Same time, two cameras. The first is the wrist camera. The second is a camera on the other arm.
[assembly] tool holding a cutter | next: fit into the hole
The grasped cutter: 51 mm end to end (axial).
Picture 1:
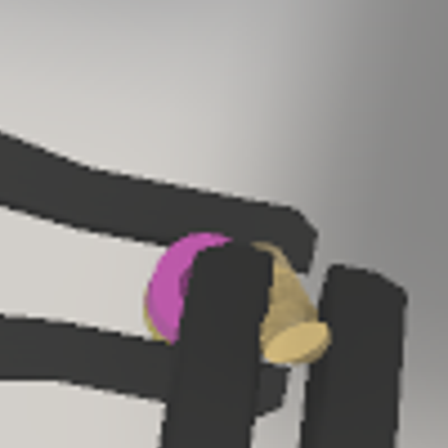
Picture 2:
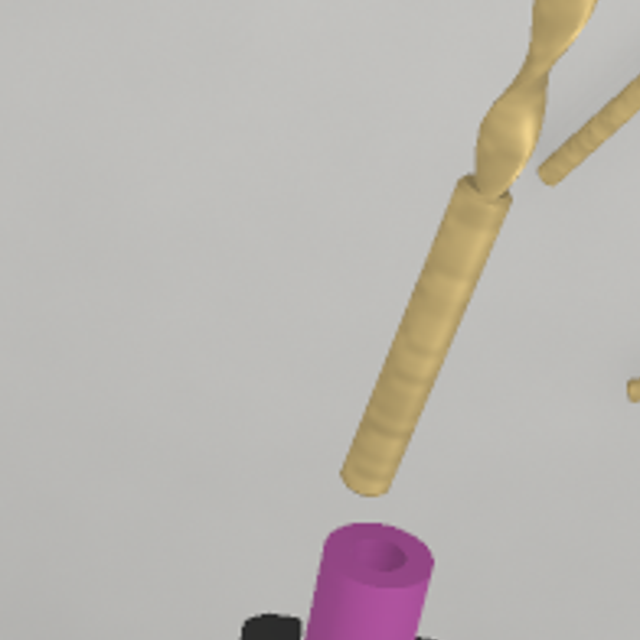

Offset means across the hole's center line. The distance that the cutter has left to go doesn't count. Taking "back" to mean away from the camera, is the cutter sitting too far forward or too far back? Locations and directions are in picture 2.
too far back

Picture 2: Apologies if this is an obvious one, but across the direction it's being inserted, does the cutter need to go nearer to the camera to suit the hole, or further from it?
nearer

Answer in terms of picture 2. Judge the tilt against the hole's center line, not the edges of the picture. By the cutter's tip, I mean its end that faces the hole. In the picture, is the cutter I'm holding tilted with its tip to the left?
Yes

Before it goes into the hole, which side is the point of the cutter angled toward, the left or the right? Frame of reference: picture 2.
It's angled toward the left.
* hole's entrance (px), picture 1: (205, 286)
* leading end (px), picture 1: (262, 268)
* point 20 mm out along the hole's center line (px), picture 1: (221, 265)
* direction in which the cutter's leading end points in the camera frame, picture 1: [0.05, -0.14, 0.99]
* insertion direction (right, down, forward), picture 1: [0.01, 0.01, 1.00]
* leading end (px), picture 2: (363, 484)
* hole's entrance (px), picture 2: (378, 554)
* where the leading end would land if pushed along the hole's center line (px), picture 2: (354, 521)
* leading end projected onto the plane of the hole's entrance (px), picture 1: (258, 271)
